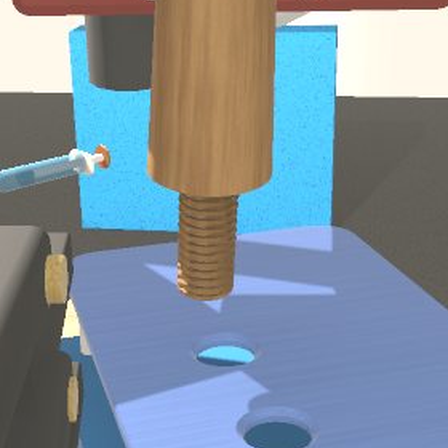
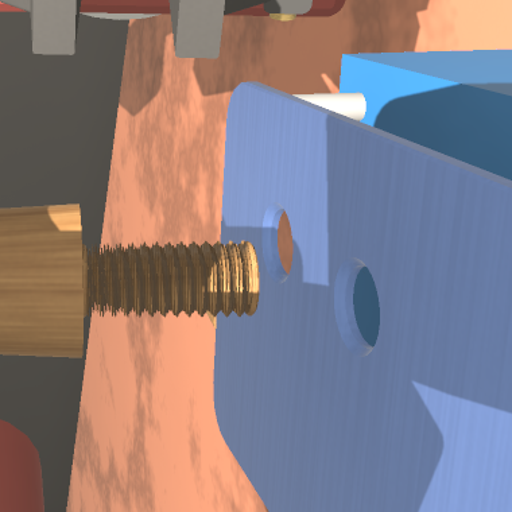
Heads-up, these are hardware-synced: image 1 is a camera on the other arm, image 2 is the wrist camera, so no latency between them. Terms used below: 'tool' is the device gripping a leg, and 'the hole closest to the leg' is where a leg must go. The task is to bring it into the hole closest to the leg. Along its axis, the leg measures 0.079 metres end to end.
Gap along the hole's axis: 13 mm
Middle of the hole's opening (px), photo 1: (225, 349)
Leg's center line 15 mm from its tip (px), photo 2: (134, 279)
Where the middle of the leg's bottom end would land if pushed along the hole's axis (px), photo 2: (352, 274)
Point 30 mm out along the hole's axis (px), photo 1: (223, 189)

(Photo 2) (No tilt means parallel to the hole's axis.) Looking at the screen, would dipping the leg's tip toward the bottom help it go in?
No
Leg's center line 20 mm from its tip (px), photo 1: (209, 180)
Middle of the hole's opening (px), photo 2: (355, 306)
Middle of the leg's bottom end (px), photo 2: (251, 278)

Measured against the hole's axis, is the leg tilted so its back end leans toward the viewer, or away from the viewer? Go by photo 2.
Away

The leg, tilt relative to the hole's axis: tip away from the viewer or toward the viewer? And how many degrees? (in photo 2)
7 deg toward
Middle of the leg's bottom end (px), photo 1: (205, 286)
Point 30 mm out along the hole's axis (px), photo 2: (126, 317)
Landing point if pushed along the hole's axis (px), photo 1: (206, 356)
